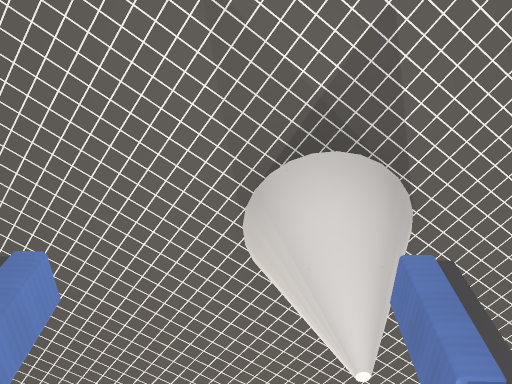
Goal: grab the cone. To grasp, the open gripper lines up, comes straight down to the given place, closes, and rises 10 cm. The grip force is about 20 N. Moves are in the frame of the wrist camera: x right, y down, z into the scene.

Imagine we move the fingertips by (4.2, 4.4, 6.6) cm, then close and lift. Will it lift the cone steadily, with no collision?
No

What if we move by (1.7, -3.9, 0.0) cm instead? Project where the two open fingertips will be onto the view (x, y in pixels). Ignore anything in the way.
(128, 110) and (467, 112)

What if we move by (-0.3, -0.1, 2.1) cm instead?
(81, 257) and (360, 260)
